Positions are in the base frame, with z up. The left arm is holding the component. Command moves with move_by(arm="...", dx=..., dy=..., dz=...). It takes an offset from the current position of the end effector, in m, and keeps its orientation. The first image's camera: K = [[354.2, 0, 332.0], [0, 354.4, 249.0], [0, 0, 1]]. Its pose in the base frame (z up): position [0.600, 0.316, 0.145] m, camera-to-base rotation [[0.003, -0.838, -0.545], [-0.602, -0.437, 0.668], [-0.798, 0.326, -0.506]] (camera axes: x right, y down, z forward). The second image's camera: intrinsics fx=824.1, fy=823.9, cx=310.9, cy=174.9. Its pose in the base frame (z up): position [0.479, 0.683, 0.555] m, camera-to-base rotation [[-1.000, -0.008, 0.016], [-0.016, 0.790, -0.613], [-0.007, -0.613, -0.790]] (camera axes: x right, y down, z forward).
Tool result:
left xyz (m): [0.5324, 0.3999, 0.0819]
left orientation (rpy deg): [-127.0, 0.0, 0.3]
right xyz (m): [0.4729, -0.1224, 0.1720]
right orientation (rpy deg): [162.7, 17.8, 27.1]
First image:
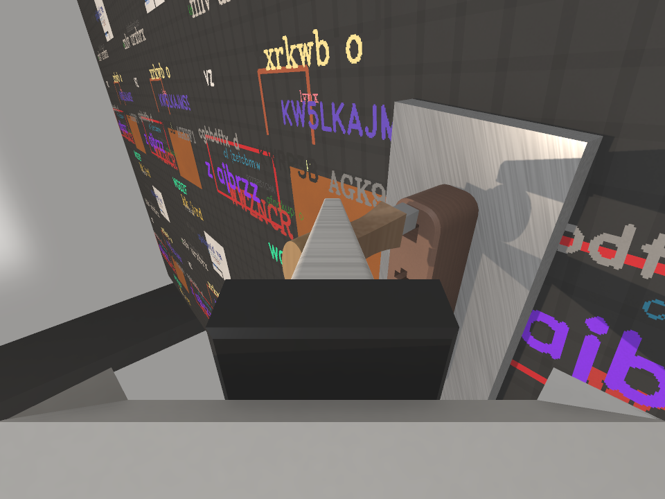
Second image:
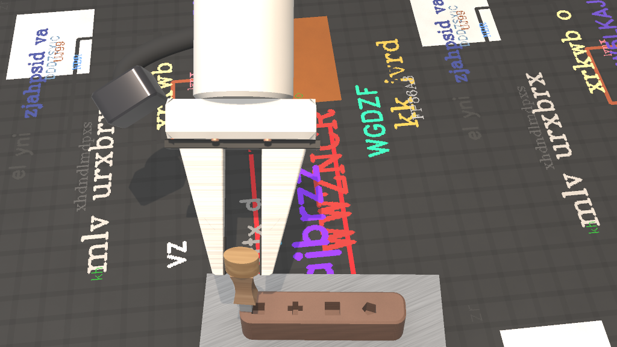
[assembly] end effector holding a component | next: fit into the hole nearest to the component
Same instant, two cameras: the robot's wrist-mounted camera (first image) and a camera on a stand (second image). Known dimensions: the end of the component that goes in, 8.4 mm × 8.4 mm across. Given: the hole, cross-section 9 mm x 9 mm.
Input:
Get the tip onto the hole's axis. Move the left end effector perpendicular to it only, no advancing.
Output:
move_by(arm="left", dx=-0.0079, dy=0.0001, dz=0.0000)
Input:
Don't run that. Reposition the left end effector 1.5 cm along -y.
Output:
move_by(arm="left", dx=0.0000, dy=-0.0150, dz=0.0000)
